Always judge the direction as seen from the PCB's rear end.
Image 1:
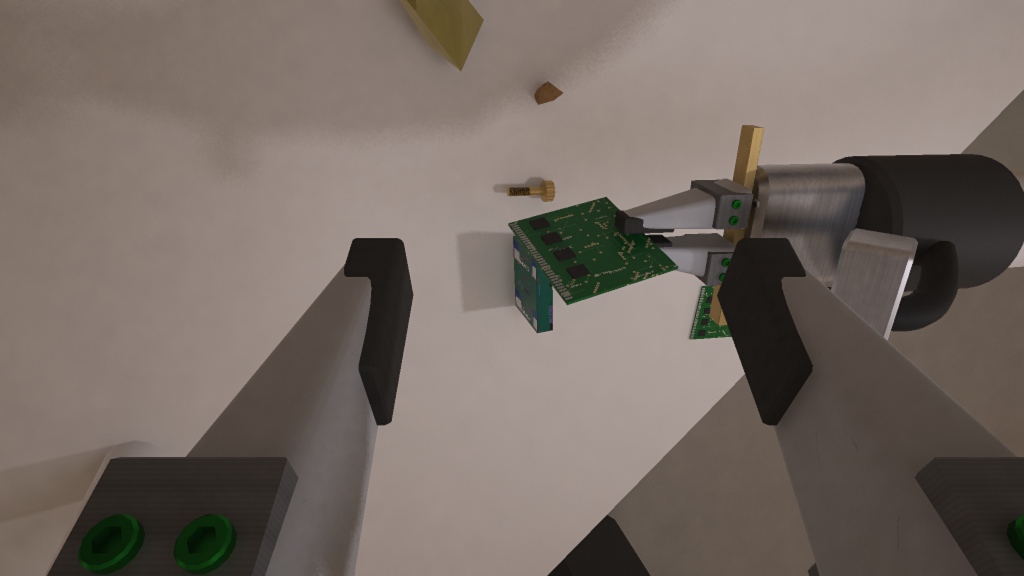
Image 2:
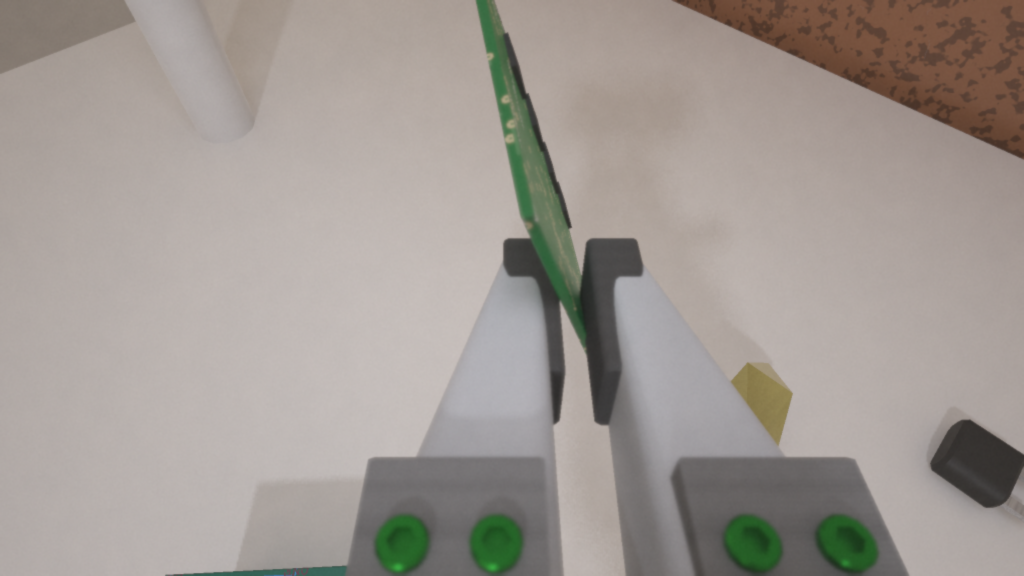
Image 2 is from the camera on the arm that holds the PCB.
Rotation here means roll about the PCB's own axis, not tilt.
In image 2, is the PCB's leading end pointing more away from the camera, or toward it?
Away
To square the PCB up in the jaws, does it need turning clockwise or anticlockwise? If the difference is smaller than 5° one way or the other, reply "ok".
Clockwise
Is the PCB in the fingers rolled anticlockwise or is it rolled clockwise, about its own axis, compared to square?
Anticlockwise
